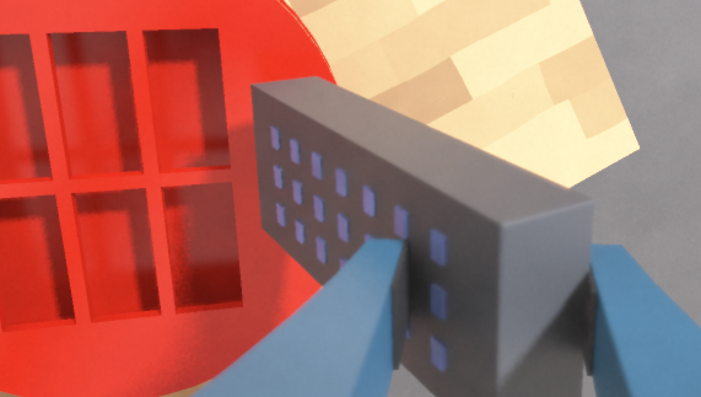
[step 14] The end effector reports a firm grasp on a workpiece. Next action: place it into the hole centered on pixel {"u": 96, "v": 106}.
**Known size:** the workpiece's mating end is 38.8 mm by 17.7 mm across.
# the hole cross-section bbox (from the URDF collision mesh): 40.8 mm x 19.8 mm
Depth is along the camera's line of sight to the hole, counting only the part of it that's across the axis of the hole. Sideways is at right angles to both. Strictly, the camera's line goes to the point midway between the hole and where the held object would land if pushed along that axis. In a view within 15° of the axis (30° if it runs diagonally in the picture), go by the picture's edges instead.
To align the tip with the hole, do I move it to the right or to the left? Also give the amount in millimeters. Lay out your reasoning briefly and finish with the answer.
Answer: Tip at (288, 152), hole at (96, 106)
Gap along the axis ≈ 22.6 mm
Pushed straight in, it lands at (286, 129)
Its miss has a component of 185.5 px to the right
Scale that way ≈ 3.74 px/mm
Offset = 185.5 / 3.74 = 49.6 mm
Answer: 49.6 mm left
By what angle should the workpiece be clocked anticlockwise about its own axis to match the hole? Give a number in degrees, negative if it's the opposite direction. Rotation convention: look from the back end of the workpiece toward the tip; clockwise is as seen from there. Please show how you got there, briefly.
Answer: Across its tip, its midline runs from (283, 79) to (292, 220)
Matched to the hole, that would run from (283, 79) to (292, 220)
So it's rolled about 0°
Answer: 0
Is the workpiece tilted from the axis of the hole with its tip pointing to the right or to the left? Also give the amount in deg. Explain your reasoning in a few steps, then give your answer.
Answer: Tip at (288, 152)
50 mm back along its center line: (377, 213)
If it were straight, that would be at (293, 224)
The difference has a component of 76.5 px to the right
At about 4.76 px/mm, that's 76.5 / 4.76 = 16.1 mm
Its back end leans asin(16.1 / 50) = 19° that way, so its tip points to the left
Answer: 19 degrees left
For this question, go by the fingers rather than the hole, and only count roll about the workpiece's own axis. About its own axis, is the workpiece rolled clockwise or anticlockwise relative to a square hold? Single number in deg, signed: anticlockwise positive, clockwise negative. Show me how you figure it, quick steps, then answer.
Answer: Across its tip, its midline runs from (283, 79) to (292, 220)
Square in the fingers, that would run from (283, 79) to (293, 220)
So it's rolled about 0°
Answer: 0
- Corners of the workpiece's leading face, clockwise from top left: (249, 83), (316, 75), (323, 213), (261, 227)
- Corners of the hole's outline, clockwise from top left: (45, 33), (126, 30), (144, 174), (68, 179)
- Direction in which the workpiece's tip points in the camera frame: [-0.55, -0.25, 0.79]
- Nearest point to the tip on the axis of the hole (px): (77, 128)
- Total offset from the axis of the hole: 51.1 mm
